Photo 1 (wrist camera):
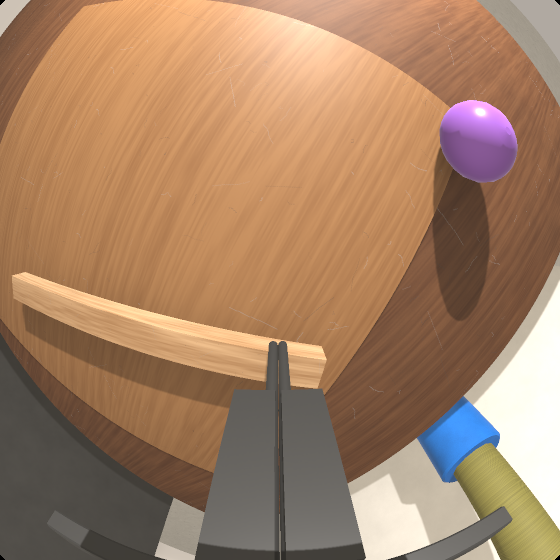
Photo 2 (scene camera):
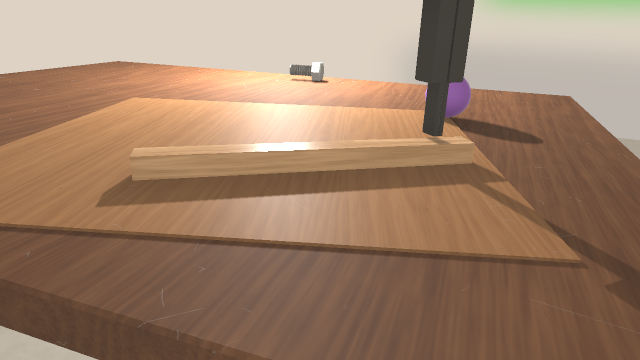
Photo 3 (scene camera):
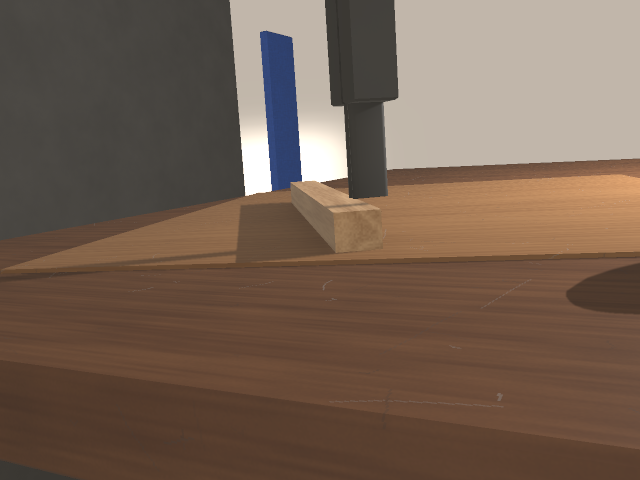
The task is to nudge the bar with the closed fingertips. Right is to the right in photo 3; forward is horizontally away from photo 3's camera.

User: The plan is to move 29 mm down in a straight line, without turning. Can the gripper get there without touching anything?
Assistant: No.
